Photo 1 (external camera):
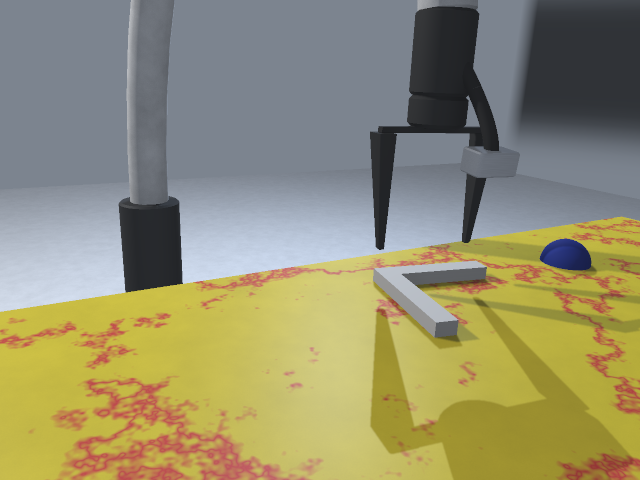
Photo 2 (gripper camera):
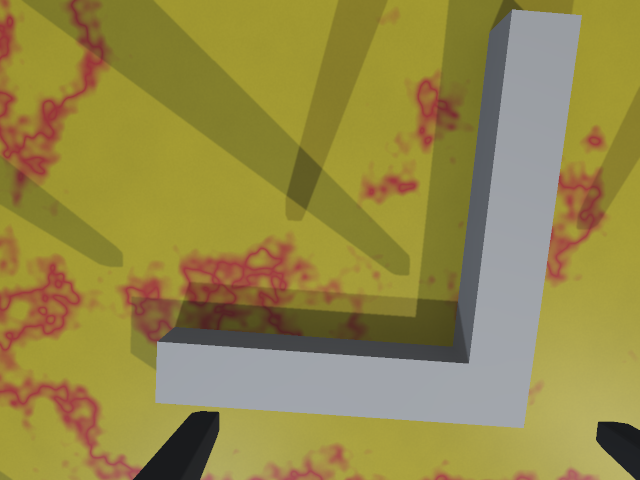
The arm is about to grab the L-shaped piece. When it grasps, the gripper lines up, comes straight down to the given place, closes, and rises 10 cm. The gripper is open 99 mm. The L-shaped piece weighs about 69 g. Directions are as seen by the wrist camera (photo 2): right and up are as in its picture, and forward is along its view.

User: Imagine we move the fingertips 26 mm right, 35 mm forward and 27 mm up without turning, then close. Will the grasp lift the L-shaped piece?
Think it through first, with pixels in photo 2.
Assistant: Open fingertips: (318, 294) and (589, 302)
Their height above the table: 5 mm
Way in: clear.
The fingers overlap it by 9 mm from their tips.
Width at the pads: 21 mm
Once gripped, the pads press on it head-on.
Weight: about 69 g
Center of mass: (419, 294), 28 mm horizontally from the middle of where it's gripped
The pads can hold that.
Answer: Yes.
